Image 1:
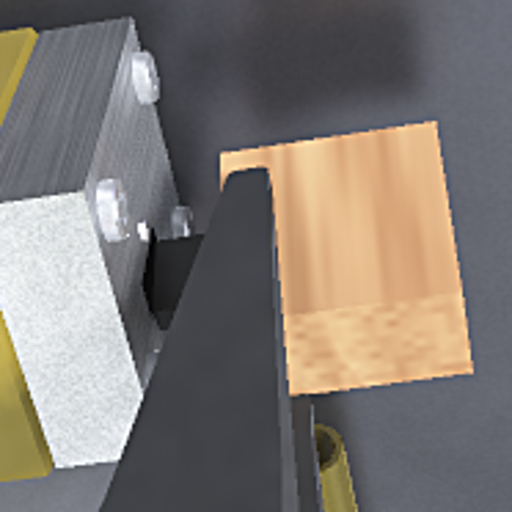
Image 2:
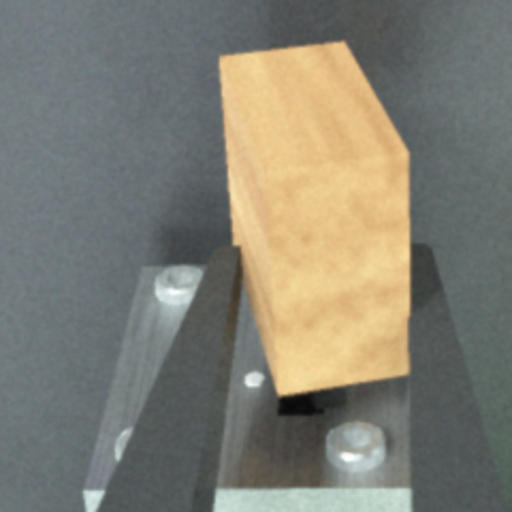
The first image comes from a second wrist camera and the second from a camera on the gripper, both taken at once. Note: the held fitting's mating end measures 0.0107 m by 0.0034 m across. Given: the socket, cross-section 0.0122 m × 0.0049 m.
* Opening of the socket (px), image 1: [152, 271]
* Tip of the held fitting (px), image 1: [157, 285]
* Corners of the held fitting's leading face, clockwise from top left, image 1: [155, 242], [162, 261], [159, 329], [152, 310]
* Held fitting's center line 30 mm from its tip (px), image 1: [424, 247]
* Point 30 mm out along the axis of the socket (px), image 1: [420, 233]
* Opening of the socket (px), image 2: [303, 380]
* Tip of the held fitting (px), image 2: [320, 379]
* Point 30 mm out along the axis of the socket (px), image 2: [289, 132]
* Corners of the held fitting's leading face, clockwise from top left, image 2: [296, 355], [325, 350], [345, 404], [315, 409]
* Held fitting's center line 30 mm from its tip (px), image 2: [309, 131]
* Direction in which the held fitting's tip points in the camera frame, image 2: [0.02, 0.86, 0.51]
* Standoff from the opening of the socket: 0.1 mm
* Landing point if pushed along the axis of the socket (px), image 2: [320, 380]
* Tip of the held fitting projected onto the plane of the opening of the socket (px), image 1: [156, 285]
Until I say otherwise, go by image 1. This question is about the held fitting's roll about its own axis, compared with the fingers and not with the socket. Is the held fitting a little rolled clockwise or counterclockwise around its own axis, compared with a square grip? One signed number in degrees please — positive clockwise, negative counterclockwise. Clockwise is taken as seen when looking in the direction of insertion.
-14
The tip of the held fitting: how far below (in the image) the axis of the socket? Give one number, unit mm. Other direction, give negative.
1.6
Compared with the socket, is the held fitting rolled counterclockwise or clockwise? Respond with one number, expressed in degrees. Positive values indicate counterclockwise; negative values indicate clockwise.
14
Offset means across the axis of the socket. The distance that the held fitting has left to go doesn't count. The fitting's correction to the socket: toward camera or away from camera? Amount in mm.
Toward camera, 1.0 mm.
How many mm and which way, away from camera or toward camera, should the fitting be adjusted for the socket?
1.0 mm toward the camera.
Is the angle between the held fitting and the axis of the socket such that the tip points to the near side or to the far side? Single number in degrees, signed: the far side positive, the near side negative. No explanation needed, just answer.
0
